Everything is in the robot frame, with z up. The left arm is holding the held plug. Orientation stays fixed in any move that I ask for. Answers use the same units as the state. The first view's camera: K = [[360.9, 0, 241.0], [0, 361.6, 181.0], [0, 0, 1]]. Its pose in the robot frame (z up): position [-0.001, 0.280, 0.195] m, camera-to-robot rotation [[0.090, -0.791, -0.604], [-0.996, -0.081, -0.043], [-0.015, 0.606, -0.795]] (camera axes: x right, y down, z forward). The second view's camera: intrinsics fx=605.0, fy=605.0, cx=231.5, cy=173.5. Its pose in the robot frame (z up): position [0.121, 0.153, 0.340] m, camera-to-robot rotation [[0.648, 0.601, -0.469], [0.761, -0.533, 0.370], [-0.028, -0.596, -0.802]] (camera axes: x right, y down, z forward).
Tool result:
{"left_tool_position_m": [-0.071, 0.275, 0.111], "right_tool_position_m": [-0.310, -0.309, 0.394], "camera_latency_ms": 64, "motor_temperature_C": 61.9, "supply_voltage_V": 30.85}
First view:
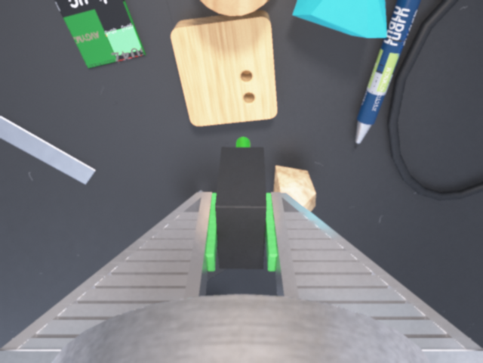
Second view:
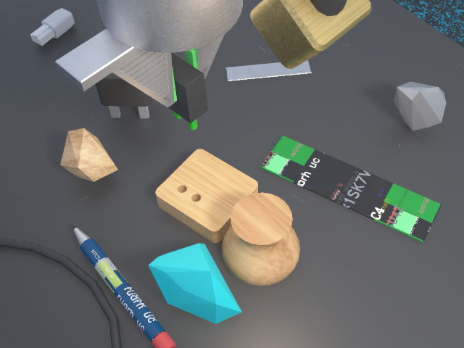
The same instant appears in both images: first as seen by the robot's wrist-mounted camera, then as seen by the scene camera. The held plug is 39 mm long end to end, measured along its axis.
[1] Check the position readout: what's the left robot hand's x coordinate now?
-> -0.071
